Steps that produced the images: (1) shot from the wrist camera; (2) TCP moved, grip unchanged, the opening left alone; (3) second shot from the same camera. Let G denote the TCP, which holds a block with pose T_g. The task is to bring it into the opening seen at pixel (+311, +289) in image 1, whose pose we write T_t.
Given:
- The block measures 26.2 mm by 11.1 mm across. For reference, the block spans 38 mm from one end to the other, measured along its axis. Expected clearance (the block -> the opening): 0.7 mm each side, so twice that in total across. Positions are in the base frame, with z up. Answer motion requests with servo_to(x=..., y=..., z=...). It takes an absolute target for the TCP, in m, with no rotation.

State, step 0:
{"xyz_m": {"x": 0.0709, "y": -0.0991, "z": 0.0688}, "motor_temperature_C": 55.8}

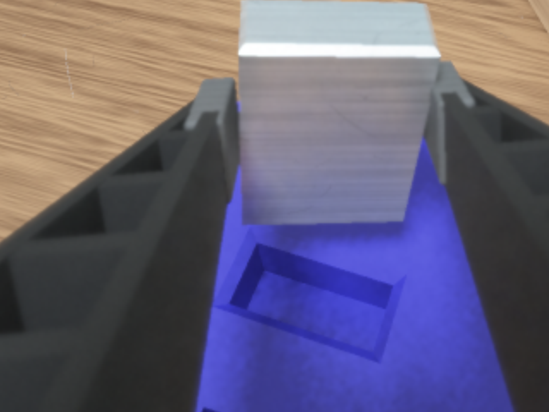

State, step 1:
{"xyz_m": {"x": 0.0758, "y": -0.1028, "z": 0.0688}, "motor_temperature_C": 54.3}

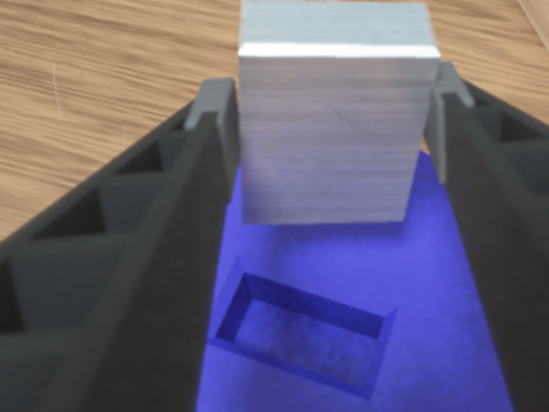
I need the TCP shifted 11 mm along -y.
servo_to(x=0.0758, y=-0.1138, z=0.0688)
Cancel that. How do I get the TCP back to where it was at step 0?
servo_to(x=0.0709, y=-0.0991, z=0.0688)
